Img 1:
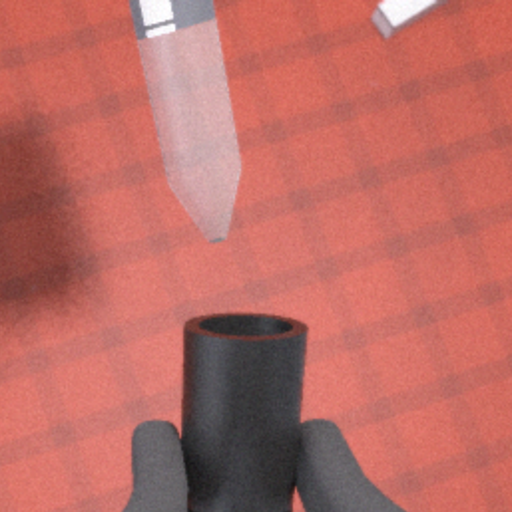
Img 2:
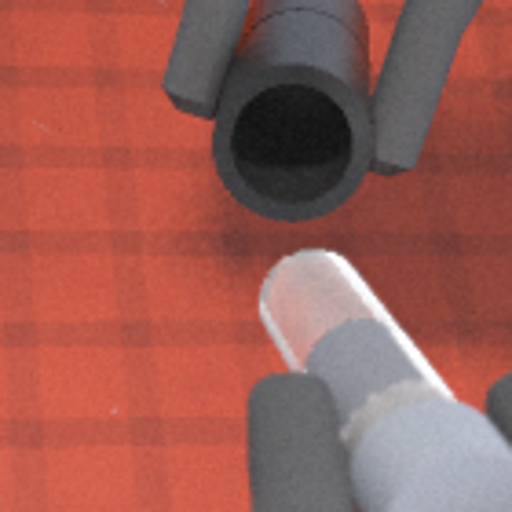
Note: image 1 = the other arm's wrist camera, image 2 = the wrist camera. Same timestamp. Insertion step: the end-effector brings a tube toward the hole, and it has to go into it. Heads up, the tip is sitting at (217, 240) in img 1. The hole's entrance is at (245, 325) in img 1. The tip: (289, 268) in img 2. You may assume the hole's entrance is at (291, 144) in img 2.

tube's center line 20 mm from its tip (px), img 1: (189, 96)
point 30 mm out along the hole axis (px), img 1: (258, 92)
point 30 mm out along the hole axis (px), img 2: (279, 239)
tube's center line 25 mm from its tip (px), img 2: (350, 359)
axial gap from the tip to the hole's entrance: 10.5 mm
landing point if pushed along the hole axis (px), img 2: (292, 235)
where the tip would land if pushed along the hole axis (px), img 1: (214, 311)

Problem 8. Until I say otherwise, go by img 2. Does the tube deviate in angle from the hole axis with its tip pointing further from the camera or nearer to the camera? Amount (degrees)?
2 degrees further

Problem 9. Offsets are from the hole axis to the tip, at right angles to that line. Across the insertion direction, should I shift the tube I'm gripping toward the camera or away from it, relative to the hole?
I should shift it toward the camera.

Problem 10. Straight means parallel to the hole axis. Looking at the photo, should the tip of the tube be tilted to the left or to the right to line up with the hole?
To the right.

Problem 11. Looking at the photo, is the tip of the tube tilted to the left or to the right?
To the left.

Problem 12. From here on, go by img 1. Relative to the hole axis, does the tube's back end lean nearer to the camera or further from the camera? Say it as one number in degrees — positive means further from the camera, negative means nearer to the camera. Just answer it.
-7

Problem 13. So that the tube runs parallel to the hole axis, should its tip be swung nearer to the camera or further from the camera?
nearer
